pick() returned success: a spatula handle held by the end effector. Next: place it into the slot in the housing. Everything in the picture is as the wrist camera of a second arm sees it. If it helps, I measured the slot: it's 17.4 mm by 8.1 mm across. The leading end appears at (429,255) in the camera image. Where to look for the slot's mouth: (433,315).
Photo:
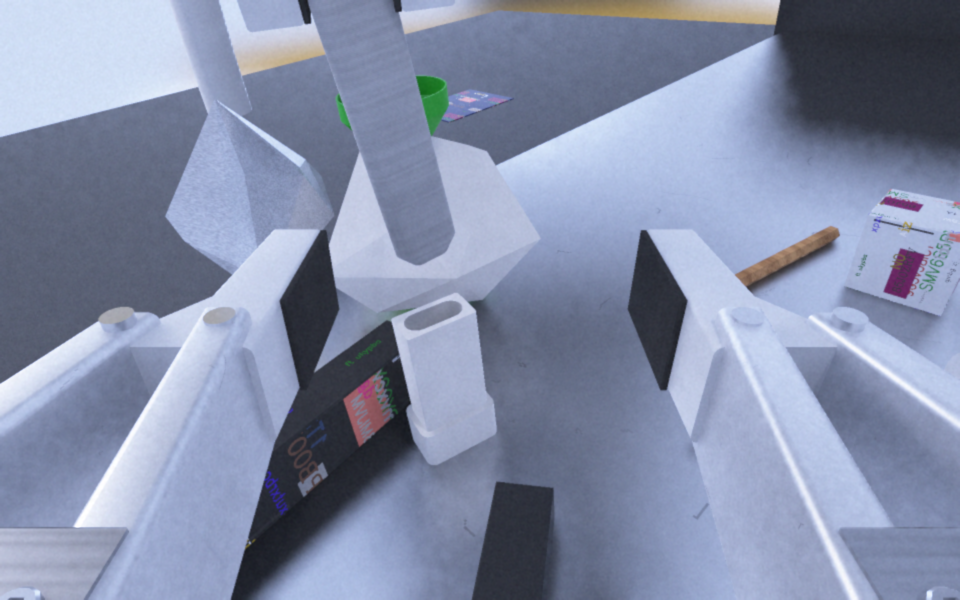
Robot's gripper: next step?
Tilt the spatula handle's upper end 5.9 degrees right and 4.0 degrees farther from the camera, pivoting on its leading end. Move the spatula handle 0.0017 m left and 0.0050 m farther from the camera. Then guide it straight in.
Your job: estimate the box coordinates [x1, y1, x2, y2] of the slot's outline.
[404, 300, 462, 330]
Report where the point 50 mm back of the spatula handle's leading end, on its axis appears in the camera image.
(366,46)
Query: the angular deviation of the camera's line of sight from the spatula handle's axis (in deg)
56.2 degrees
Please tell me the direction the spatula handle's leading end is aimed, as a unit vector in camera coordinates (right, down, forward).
[0.18, 0.75, 0.63]
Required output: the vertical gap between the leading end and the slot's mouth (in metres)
0.0218 m
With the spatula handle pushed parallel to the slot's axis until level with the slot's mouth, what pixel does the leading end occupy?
(441,324)
